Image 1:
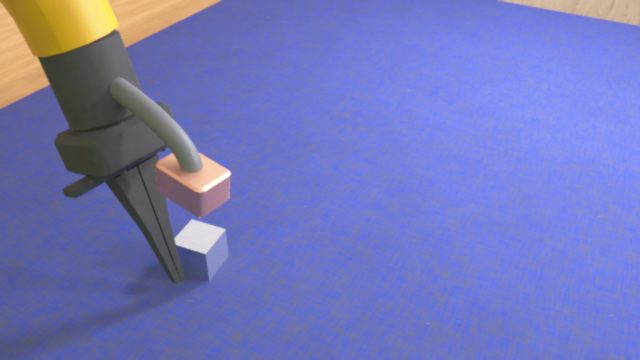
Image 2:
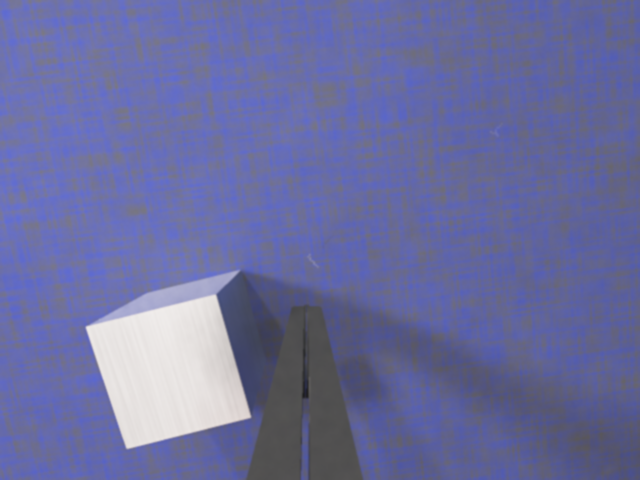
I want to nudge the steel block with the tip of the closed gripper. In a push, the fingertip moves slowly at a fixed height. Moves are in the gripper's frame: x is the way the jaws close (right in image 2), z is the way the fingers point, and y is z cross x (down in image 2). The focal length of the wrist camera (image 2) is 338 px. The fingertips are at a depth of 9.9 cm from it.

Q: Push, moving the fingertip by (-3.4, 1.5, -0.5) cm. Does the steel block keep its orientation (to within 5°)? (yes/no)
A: no
